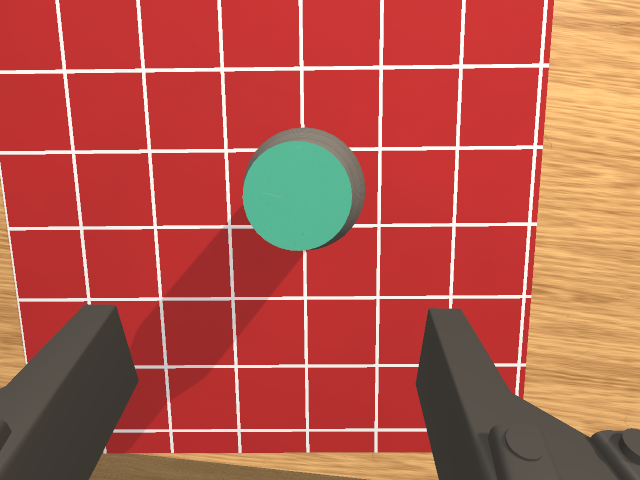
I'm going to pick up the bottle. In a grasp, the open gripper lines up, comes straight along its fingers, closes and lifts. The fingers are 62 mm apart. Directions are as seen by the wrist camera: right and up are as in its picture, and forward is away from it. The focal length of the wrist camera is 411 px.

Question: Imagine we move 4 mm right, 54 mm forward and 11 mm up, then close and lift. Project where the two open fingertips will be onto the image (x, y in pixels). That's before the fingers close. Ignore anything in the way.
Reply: [212, 273] and [393, 275]

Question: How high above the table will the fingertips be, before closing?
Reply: 92 mm

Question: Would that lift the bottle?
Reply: No

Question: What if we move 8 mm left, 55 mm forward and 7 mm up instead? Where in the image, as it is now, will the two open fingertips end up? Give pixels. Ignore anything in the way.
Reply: [178, 283] and [358, 285]

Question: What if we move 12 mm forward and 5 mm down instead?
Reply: [151, 355] and [409, 358]

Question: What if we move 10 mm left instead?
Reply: [82, 345] and [374, 349]
